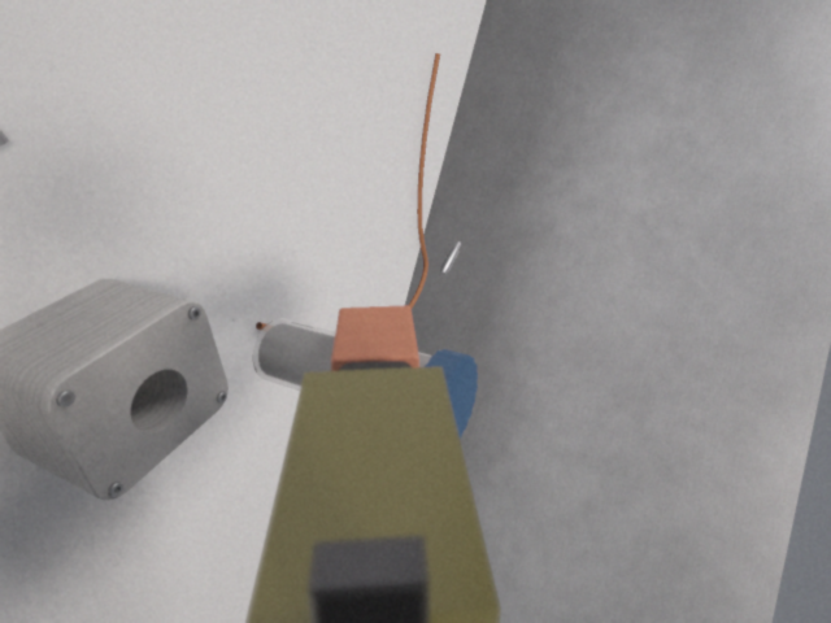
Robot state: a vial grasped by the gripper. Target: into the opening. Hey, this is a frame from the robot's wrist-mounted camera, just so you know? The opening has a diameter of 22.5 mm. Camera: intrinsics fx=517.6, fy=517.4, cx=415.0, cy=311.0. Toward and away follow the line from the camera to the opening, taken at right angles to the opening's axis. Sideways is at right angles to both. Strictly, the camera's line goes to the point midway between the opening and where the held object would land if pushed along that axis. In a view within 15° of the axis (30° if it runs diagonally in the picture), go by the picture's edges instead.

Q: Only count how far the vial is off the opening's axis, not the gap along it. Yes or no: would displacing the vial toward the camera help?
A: Yes

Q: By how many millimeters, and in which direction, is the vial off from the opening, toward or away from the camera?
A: 7.5 mm away from the camera

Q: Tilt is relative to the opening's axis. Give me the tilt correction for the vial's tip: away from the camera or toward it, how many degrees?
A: Toward the camera, 4°

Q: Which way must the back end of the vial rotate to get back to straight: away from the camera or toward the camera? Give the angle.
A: Away from the camera, 4°

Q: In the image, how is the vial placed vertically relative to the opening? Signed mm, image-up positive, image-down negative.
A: +29.0 mm

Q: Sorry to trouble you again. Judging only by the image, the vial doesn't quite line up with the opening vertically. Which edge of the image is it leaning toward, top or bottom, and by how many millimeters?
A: Top, 29.0 mm

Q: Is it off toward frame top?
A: Yes
